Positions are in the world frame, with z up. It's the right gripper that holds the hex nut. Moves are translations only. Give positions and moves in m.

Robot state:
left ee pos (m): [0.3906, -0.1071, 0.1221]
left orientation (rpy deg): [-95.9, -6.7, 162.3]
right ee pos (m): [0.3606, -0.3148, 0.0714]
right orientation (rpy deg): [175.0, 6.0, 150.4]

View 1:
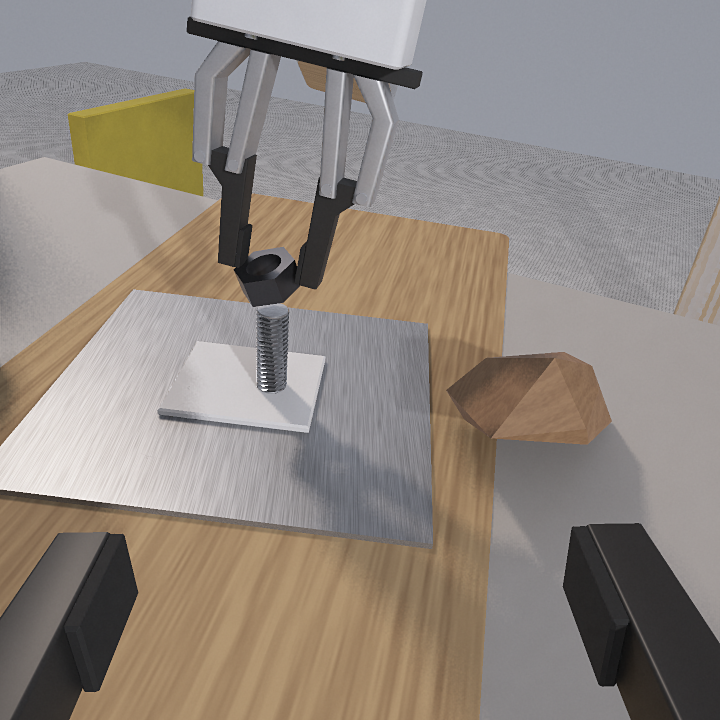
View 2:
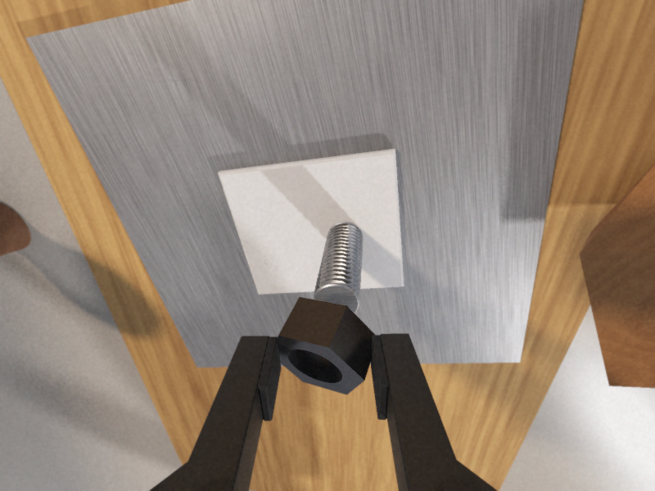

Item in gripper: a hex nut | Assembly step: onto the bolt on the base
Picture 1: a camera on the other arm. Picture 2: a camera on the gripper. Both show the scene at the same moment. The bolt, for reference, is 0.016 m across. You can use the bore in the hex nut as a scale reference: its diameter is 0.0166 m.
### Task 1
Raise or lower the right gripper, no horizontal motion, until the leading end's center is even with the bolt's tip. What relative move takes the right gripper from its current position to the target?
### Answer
[0.0000, 0.0000, -0.0110]
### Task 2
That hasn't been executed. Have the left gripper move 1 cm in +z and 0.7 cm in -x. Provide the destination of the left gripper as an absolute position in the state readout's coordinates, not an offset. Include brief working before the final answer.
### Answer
Now at [0.3906, -0.1071, 0.1221]
Move by [-0.0070, 0.0000, 0.0100]
x: 0.3906 - 0.0070 = 0.3836
y: -0.1071 + 0.0000 = -0.1071
z: 0.1221 + 0.0100 = 0.1321
Final answer: [0.3836, -0.1071, 0.1321]
